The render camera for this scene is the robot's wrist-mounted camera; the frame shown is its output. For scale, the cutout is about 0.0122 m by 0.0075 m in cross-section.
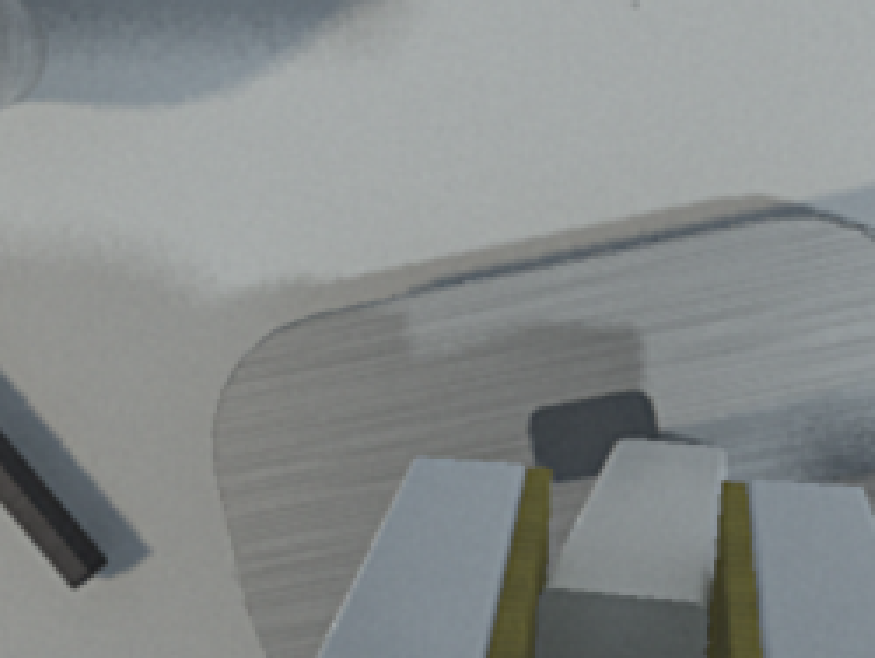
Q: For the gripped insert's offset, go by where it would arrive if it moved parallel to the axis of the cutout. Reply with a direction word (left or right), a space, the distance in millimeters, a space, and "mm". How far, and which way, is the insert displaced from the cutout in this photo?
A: right 7.2 mm
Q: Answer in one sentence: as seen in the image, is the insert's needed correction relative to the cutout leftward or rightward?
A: Its needed correction is leftward.
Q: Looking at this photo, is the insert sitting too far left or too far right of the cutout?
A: It's sitting too far right.
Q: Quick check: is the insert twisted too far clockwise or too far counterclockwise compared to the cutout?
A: clockwise
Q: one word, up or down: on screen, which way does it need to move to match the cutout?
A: up
